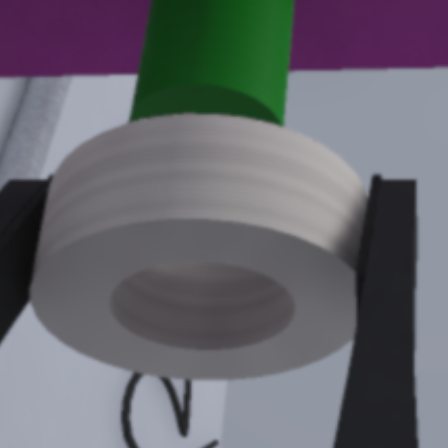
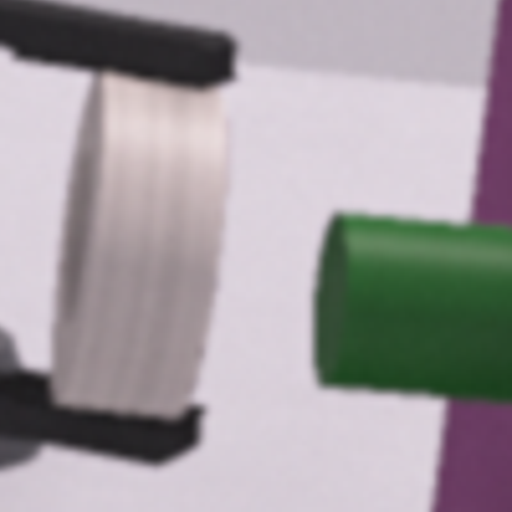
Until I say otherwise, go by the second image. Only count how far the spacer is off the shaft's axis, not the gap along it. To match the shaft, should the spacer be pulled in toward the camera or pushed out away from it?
Pulled in
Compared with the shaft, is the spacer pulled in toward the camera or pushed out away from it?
Pushed out
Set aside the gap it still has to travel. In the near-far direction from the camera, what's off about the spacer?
It's too far from the camera.
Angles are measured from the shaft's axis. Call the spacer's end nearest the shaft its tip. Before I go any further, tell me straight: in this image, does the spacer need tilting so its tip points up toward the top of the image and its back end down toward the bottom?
Yes
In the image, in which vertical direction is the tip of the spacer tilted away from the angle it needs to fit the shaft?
Down
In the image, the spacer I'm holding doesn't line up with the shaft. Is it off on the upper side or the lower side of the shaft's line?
upper
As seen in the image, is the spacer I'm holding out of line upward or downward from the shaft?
upward
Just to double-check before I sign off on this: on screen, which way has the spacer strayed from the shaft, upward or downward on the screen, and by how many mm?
Upward, 4.0 mm
